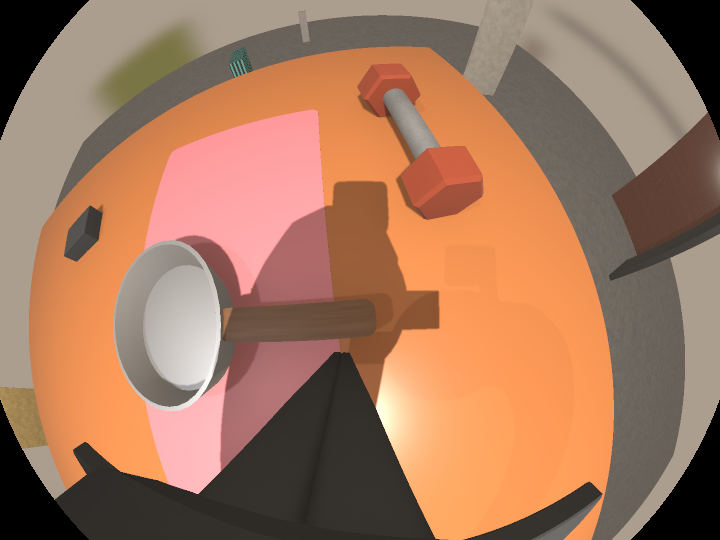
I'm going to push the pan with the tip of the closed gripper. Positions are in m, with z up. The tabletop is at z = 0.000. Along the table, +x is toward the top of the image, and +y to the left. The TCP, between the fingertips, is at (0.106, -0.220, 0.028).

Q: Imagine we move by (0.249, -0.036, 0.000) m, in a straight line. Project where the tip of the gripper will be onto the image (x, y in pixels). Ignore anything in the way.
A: (384, 89)

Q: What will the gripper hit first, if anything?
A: The pan

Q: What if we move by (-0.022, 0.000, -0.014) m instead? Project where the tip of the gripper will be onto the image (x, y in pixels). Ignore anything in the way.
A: (343, 388)
